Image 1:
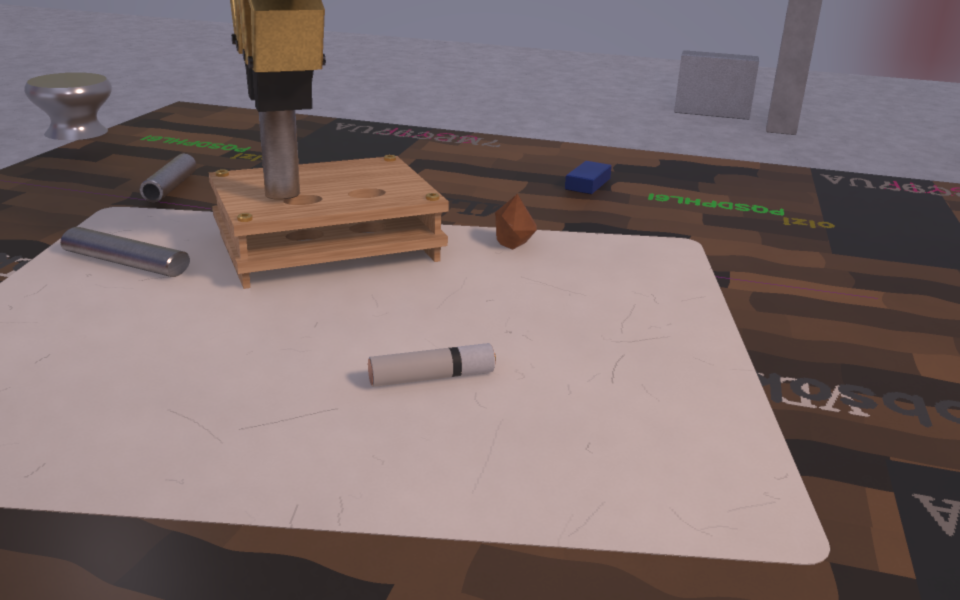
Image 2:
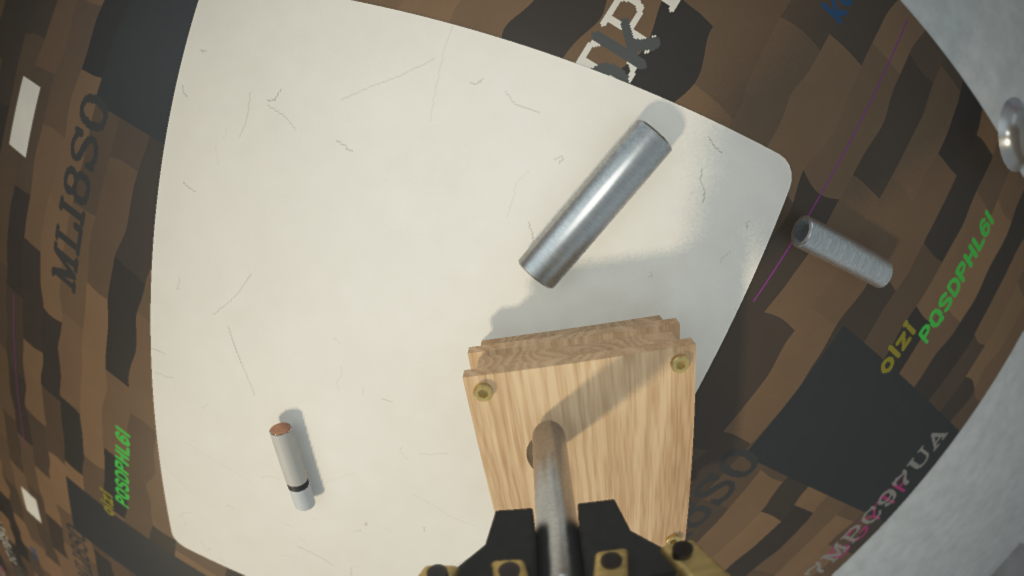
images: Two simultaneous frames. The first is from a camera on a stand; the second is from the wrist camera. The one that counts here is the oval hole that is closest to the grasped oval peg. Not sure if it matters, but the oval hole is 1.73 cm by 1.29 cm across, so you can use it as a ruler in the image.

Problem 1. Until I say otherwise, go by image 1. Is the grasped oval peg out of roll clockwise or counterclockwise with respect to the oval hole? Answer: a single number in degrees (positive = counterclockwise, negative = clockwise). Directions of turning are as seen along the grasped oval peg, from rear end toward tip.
-2
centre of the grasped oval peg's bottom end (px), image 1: (282, 195)
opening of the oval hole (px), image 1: (303, 199)
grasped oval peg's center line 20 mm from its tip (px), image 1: (279, 151)
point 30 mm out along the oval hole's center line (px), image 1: (299, 133)
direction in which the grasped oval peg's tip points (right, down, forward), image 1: [-0.04, 0.90, 0.43]
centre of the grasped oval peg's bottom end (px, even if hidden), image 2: (548, 438)
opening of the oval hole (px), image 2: (545, 454)
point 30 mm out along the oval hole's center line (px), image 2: (550, 518)
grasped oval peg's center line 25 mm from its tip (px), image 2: (553, 490)
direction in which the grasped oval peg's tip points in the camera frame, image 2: [0.01, -0.32, 0.95]
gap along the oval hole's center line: 2.2 mm
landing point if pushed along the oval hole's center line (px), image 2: (548, 434)
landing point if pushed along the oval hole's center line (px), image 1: (283, 200)
